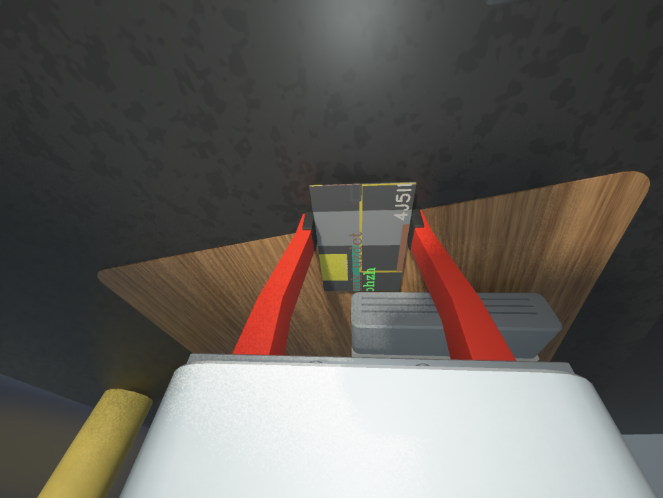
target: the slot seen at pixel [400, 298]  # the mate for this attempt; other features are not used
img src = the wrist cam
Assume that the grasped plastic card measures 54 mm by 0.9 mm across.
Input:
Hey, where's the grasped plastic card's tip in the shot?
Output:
(361, 290)
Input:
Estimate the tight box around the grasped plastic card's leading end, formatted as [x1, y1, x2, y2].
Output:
[326, 290, 397, 291]
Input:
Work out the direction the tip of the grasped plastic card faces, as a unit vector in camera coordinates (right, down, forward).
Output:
[0.07, 0.74, 0.67]
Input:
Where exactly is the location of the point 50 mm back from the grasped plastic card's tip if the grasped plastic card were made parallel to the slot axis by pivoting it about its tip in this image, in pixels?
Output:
(361, 238)
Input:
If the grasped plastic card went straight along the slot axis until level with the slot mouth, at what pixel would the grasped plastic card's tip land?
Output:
(361, 293)
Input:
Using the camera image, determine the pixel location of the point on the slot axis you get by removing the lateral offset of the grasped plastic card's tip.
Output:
(400, 296)
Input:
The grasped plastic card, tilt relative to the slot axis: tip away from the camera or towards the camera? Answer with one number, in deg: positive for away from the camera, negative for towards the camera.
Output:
0
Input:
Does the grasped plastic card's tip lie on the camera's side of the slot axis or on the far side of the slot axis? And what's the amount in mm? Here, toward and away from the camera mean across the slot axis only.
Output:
Far side, 0.6 mm
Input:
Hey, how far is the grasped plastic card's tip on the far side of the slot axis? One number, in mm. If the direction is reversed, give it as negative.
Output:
0.6
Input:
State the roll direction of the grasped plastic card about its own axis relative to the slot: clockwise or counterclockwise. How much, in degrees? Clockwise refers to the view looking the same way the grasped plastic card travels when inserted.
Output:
0 degrees
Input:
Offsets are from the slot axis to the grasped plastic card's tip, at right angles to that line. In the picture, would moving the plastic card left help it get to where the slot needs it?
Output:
No
